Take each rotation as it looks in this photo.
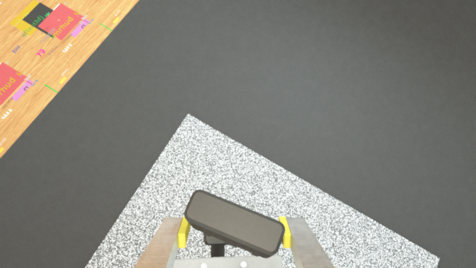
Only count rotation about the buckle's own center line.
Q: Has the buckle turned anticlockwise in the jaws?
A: no
